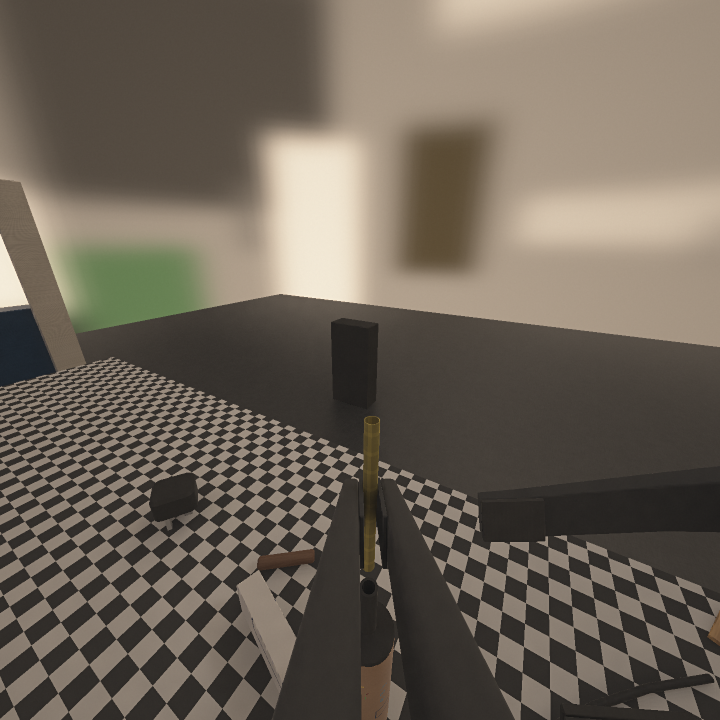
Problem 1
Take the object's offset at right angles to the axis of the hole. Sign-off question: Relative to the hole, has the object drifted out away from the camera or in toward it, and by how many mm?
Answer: In toward the camera, 3.5 mm
